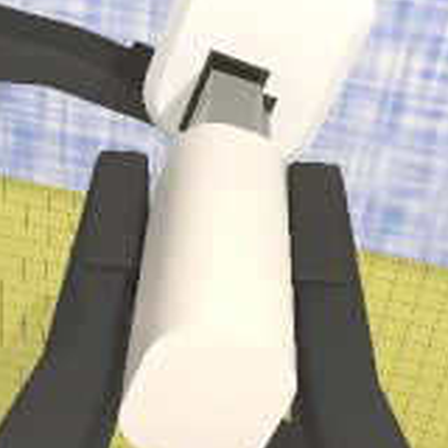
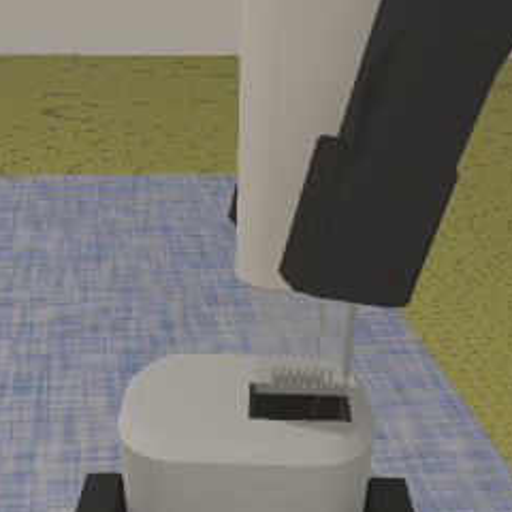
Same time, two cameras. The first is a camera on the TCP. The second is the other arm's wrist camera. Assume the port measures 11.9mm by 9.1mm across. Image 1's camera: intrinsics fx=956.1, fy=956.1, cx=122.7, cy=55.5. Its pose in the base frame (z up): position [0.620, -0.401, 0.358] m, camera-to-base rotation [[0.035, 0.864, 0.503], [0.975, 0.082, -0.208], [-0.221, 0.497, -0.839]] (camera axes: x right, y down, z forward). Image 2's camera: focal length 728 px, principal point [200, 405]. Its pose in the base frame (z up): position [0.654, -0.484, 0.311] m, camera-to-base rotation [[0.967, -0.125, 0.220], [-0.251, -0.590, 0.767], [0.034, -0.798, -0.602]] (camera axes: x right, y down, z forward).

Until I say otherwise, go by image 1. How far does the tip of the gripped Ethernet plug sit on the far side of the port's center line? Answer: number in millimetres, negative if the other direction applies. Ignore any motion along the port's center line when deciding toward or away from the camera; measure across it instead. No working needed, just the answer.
0.0
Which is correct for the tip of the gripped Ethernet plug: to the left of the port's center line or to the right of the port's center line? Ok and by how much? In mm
Right, 0.1 mm
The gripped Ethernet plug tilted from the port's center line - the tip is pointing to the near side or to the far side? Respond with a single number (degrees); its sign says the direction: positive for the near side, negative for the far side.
1
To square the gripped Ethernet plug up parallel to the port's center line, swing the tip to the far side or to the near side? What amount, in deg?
Far side, 1°
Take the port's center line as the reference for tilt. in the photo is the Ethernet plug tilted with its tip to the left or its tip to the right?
left
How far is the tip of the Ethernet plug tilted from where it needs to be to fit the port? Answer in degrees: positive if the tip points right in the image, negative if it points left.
-5°
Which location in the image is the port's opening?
[223, 101]
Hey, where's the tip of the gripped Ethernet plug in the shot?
[221, 113]
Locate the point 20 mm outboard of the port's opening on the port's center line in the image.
[203, 190]
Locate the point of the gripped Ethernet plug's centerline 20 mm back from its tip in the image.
[215, 212]
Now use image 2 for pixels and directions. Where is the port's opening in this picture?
[298, 401]
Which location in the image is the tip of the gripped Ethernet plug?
[299, 382]
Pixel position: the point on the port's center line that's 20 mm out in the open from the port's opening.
[308, 263]
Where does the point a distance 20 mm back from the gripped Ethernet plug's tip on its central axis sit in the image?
[310, 232]
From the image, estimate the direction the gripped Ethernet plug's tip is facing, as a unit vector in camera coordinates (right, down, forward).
[0.01, 0.85, 0.52]
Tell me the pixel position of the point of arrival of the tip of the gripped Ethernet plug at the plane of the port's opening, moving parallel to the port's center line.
[298, 401]
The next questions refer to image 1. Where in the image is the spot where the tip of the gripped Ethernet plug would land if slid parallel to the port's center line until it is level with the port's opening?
[223, 101]
